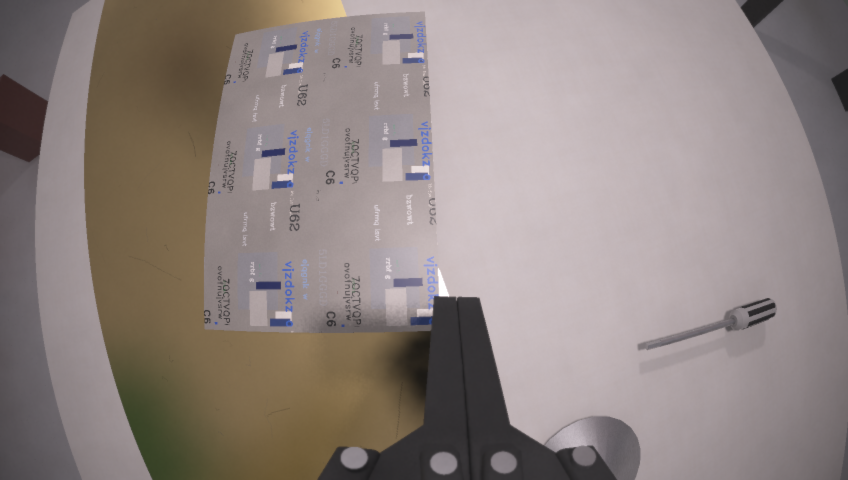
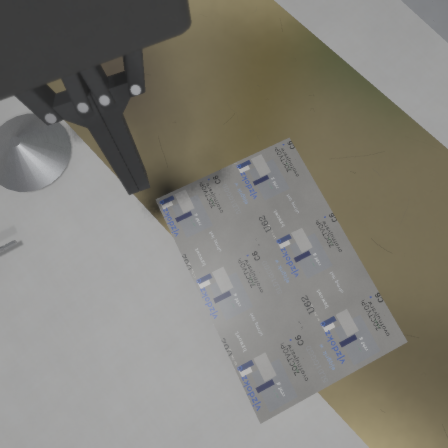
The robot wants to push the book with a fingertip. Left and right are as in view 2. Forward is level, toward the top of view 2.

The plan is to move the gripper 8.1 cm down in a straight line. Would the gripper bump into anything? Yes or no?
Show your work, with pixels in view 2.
Path of the gripper's tip: (137, 182) to (162, 214)
Height above the table: 8.4 cm to 0.3 cm
After 5.9 cm, a finger hits the book at (162, 197).
Answer: Yes
